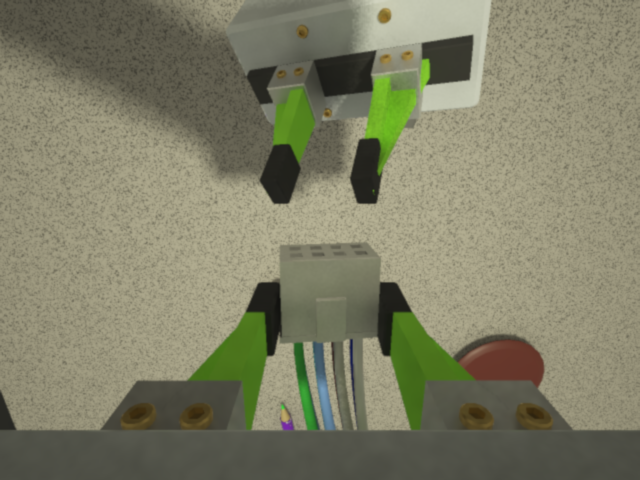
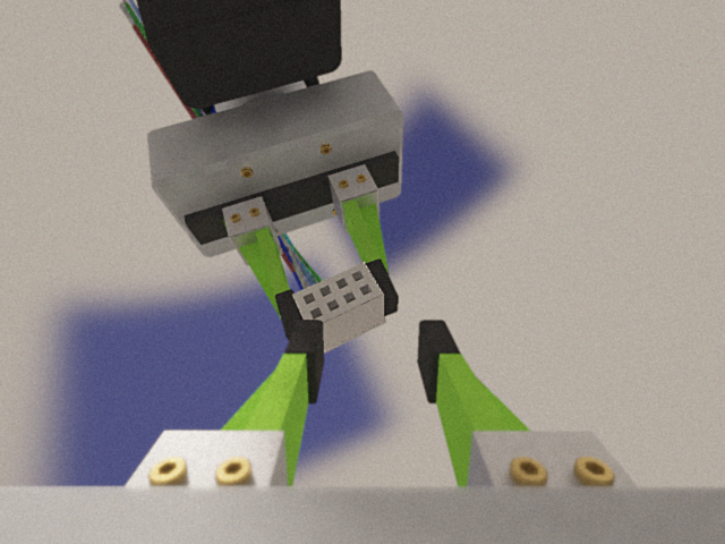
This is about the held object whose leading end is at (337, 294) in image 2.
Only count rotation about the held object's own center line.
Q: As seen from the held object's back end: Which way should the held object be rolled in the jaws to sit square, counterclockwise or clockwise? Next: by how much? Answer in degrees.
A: 6 deg counterclockwise
